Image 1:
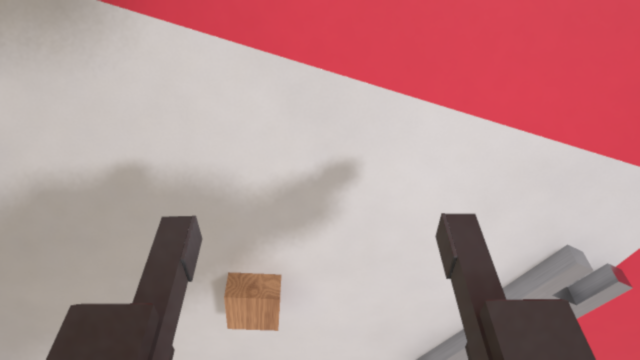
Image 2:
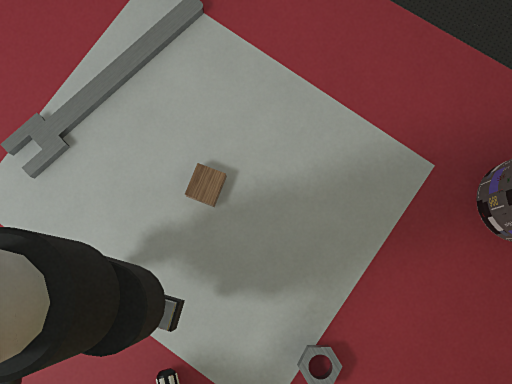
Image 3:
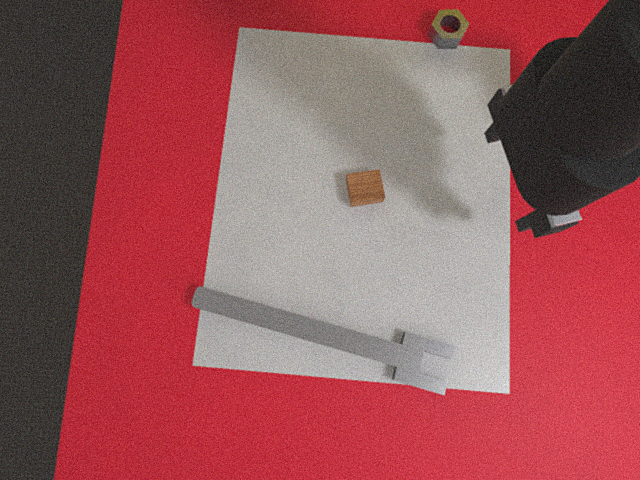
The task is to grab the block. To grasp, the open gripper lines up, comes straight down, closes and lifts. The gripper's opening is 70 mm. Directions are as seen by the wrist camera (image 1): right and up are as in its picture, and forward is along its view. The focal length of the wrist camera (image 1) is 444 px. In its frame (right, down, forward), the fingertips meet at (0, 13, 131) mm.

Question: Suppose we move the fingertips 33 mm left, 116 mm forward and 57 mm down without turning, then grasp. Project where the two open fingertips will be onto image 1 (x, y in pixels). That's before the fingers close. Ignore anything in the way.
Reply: (197, 307) and (323, 305)

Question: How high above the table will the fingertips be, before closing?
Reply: 3 mm

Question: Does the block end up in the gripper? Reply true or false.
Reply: true

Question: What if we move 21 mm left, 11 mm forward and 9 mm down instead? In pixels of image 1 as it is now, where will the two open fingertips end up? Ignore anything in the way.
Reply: (144, 251) and (364, 249)

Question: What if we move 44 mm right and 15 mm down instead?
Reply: (350, 277) and (588, 275)

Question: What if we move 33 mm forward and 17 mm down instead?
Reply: (223, 262) and (414, 261)

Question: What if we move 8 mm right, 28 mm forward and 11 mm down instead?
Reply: (244, 251) and (441, 249)

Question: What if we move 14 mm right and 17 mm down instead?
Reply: (247, 286) and (485, 283)

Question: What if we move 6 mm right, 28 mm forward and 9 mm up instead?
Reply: (237, 192) and (433, 190)

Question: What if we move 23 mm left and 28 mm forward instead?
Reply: (157, 218) and (353, 216)
